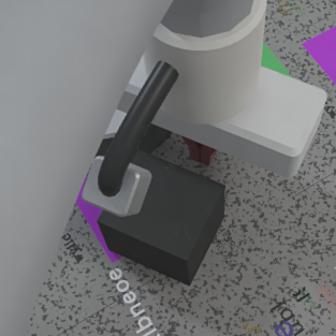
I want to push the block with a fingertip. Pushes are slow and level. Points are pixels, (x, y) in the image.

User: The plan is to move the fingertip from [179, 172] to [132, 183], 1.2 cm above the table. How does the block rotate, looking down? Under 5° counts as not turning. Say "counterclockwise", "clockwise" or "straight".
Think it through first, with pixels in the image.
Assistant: In the image, it goes mostly left.
The center of mass is at [164, 218]. Projected to the push's height, it's at [165, 227].
The push's line passes above the center of mass.
Pushing left, above the center of mass, turns it counterclockwise.
Answer: counterclockwise
